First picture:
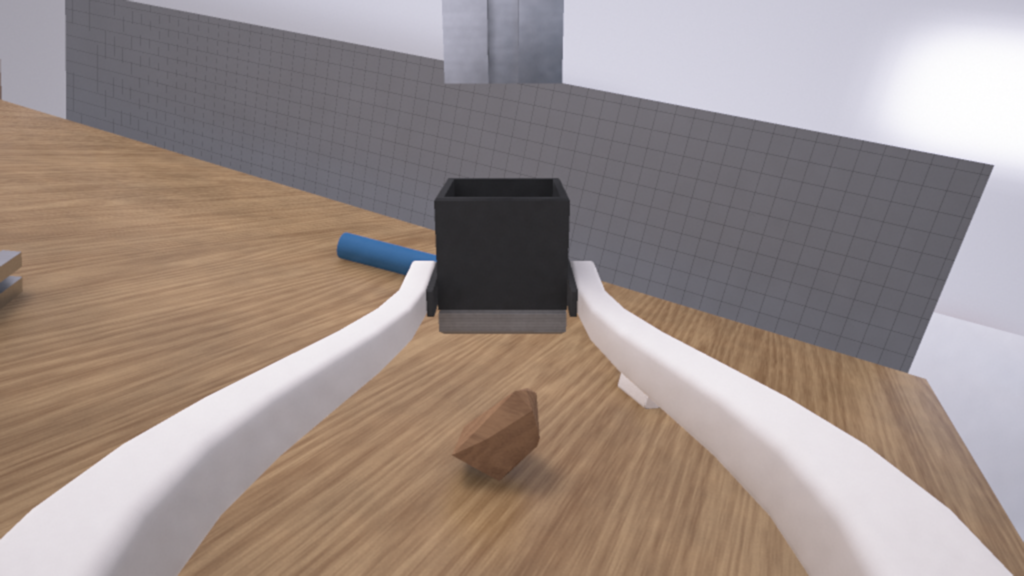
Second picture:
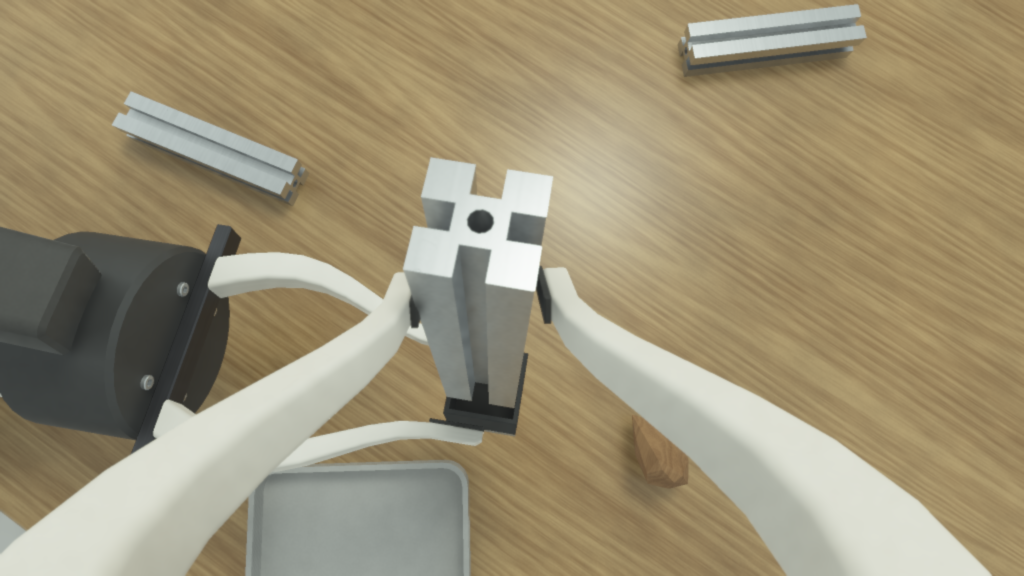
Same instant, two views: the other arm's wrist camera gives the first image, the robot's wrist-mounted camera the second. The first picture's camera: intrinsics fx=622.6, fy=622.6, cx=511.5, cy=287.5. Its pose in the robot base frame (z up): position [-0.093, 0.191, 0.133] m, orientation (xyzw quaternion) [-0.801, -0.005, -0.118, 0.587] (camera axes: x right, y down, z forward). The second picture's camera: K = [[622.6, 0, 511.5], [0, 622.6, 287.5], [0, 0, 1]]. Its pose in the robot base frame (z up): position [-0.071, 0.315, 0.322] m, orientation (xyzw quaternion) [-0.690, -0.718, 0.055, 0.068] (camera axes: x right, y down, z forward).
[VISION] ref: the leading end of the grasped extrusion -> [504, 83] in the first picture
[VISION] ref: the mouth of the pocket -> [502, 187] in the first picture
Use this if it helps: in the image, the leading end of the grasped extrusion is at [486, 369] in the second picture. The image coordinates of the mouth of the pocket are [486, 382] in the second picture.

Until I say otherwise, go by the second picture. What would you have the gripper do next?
It's lined up and straight, so slide it straight in.
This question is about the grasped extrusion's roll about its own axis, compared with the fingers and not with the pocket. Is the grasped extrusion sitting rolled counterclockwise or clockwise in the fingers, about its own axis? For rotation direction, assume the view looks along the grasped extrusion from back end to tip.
clockwise
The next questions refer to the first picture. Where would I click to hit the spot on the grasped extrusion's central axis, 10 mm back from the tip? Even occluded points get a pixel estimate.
[503, 24]
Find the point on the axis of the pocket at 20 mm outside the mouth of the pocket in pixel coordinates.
[502, 78]
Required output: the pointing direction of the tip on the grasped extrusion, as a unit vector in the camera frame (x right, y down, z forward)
[0.00, 0.95, 0.31]
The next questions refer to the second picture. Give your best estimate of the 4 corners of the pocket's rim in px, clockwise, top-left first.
[461, 346], [523, 356], [513, 419], [448, 408]
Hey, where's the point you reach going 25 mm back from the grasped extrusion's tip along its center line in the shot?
[485, 345]
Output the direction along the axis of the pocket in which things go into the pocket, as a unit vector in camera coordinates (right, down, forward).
[-0.02, 0.36, 0.93]
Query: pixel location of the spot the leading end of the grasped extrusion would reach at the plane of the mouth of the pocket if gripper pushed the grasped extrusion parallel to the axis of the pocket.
[487, 383]
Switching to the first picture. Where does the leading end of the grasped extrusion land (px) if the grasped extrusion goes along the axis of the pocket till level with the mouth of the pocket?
[504, 187]
